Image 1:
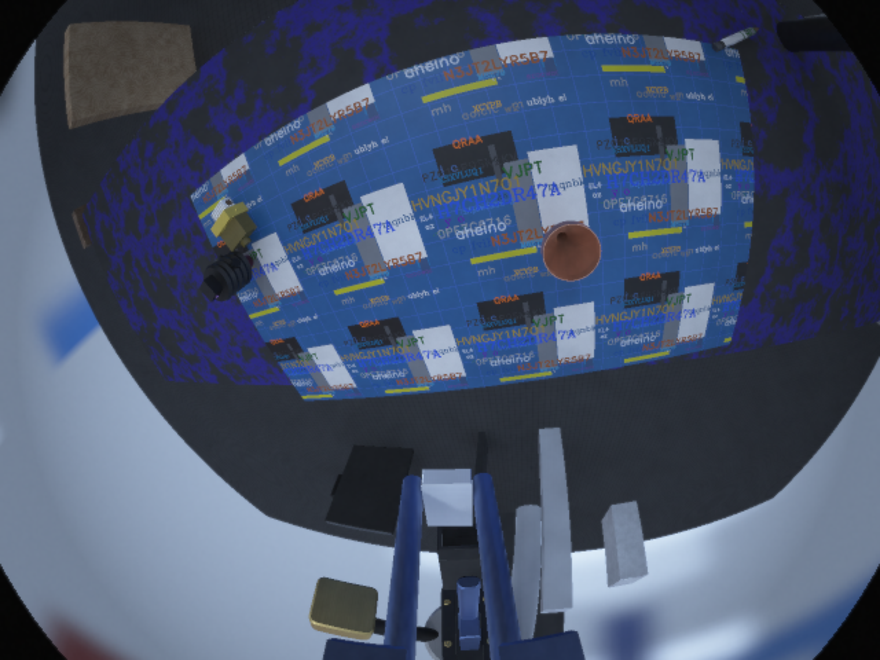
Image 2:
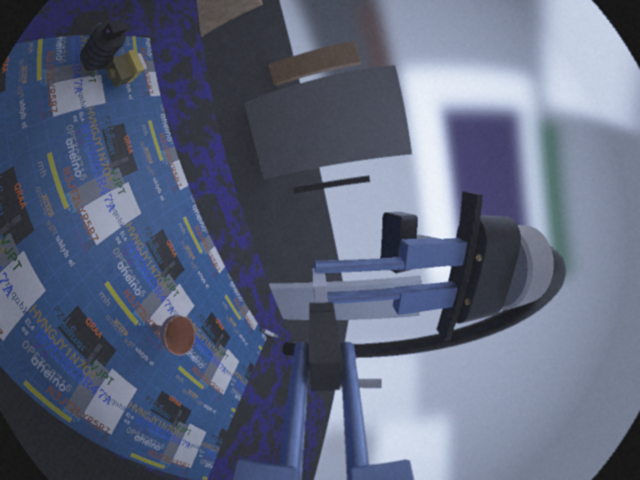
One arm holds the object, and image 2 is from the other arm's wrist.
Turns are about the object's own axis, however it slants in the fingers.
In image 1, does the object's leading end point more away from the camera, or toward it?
away
